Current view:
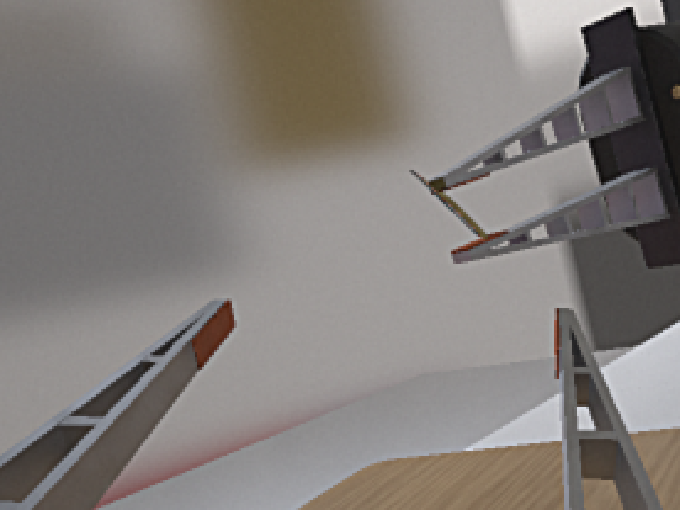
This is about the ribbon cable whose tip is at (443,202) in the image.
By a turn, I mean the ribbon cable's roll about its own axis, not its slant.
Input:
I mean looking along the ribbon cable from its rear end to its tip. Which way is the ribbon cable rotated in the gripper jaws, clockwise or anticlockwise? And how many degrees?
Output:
Clockwise, 29.0 degrees
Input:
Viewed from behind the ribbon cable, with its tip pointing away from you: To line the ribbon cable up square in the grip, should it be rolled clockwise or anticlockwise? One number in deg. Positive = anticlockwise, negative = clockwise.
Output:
29.0
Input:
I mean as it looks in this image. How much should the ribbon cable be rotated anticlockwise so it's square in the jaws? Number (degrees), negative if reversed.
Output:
-29.0
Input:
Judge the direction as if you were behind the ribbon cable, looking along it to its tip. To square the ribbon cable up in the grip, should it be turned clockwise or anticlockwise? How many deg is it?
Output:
Anticlockwise, 29.0 degrees
